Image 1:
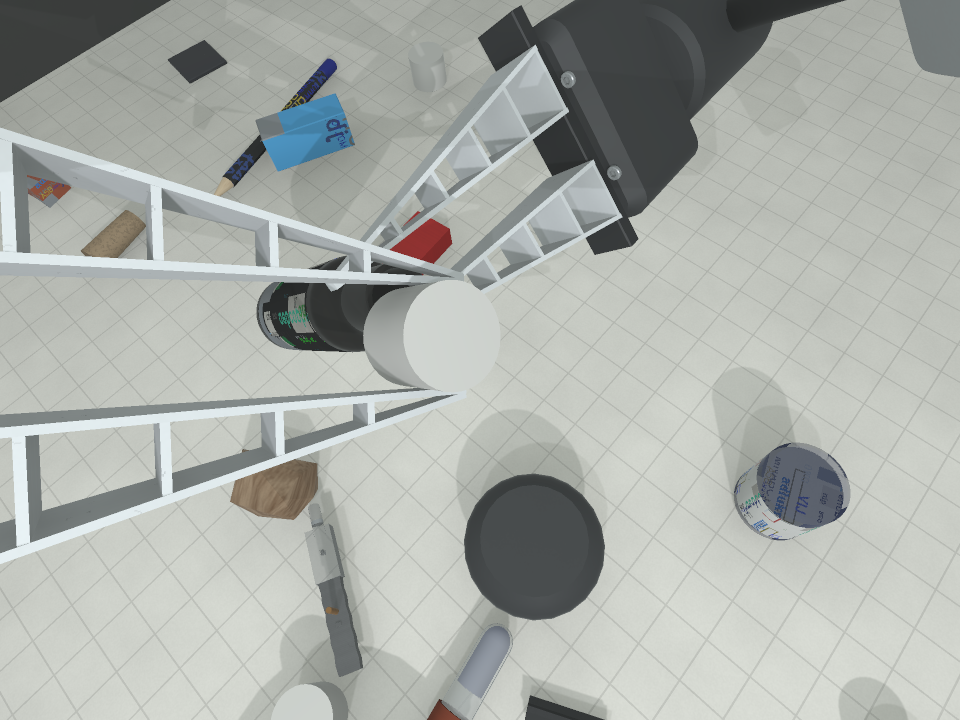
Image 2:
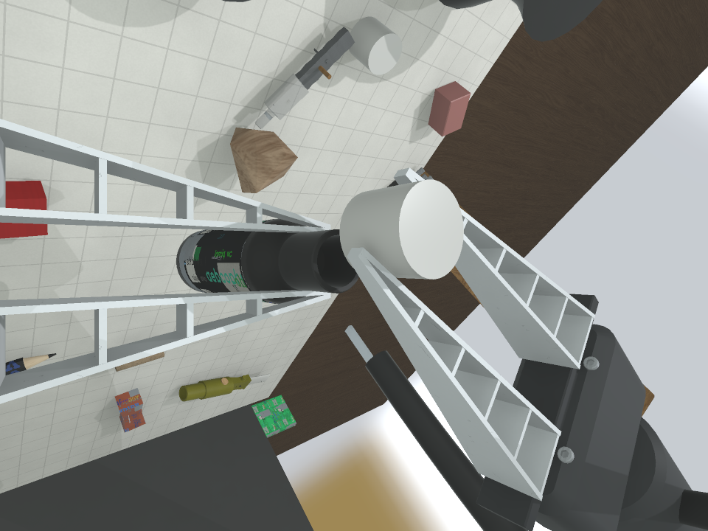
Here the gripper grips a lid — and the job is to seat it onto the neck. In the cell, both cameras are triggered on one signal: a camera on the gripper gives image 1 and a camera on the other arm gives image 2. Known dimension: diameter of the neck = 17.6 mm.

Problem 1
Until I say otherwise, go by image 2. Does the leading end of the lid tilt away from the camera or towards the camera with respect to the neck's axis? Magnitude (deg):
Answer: 0 degrees
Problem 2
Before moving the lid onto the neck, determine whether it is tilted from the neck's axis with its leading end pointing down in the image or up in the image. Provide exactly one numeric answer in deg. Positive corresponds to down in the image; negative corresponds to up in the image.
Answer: 0
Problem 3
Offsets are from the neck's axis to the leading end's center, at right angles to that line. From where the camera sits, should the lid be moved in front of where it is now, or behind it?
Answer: in front
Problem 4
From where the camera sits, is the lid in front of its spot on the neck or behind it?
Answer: behind
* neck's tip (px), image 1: (399, 297)
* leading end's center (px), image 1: (409, 337)
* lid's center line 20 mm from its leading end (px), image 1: (451, 336)
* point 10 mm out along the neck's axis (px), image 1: (418, 294)
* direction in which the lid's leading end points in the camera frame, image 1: [-0.54, -0.02, 0.84]
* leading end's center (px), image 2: (372, 234)
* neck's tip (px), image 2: (338, 261)
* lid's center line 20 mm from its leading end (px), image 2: (430, 229)
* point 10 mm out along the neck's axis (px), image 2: (362, 261)
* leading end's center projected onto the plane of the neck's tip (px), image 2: (357, 235)
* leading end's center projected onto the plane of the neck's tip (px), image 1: (397, 337)
